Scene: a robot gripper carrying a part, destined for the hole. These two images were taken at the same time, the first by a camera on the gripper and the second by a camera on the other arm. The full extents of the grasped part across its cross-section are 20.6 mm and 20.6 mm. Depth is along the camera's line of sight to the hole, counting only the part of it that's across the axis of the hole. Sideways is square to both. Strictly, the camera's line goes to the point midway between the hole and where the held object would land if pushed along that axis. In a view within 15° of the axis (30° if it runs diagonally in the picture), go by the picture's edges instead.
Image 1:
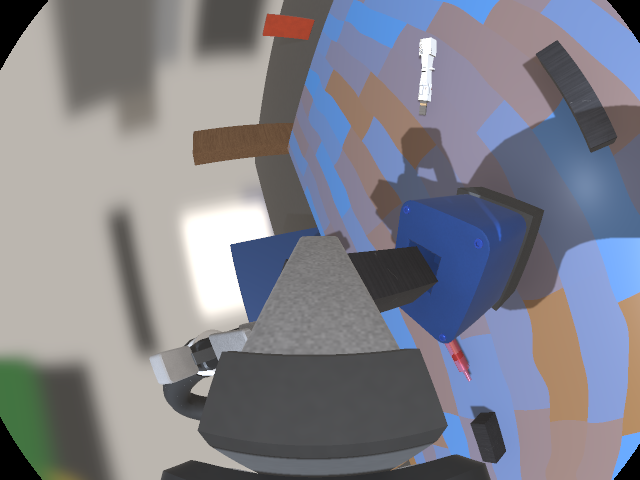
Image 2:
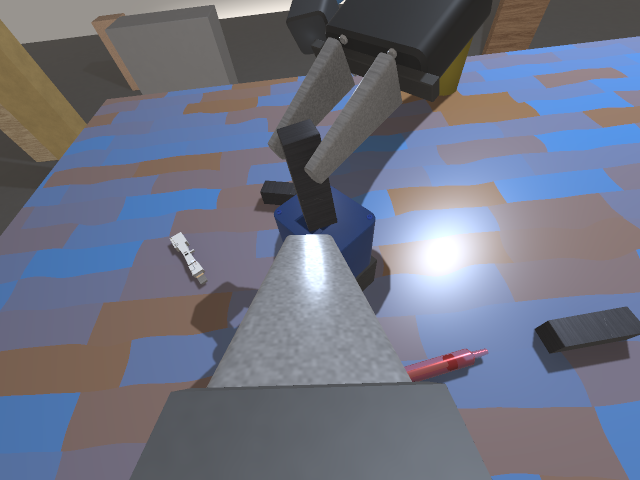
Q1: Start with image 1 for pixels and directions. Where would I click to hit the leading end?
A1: (415, 274)

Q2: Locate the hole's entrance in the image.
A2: (419, 267)

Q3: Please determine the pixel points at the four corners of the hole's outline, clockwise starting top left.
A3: (408, 240), (439, 258), (428, 294), (401, 274)

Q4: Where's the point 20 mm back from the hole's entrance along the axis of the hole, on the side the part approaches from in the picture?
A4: (389, 278)

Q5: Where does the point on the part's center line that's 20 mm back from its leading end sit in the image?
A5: (386, 281)

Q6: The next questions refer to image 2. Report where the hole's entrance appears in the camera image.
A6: (315, 219)

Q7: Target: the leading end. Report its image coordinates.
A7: (319, 218)

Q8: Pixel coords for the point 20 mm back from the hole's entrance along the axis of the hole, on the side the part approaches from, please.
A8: (313, 200)

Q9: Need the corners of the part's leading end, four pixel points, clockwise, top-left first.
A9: (302, 213), (329, 205), (337, 222), (309, 232)

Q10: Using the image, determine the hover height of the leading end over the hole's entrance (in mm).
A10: 3 mm

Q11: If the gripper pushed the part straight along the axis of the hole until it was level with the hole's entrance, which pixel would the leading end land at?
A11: (320, 221)

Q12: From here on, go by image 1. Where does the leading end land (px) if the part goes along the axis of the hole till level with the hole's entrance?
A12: (419, 273)

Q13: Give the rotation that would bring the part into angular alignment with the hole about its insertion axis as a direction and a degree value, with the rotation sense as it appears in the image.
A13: anticlockwise 27 deg

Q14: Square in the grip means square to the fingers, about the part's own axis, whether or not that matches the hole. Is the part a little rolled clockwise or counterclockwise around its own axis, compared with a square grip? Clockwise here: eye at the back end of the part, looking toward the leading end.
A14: Clockwise

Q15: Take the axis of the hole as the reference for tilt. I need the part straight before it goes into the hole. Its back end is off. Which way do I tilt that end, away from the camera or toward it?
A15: Away from the camera.

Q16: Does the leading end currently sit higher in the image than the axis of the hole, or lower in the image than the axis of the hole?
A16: Lower

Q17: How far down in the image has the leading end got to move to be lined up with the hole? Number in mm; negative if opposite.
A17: -3

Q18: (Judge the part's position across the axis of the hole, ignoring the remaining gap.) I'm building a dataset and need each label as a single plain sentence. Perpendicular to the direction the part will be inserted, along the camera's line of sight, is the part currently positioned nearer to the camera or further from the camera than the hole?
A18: It is positioned further from the camera.

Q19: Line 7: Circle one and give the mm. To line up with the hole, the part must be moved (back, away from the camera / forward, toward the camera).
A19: Forward, toward the camera, 1 mm

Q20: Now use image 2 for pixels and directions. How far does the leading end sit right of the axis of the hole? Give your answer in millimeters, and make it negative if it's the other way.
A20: 3

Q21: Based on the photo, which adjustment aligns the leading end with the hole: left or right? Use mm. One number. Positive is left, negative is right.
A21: 3
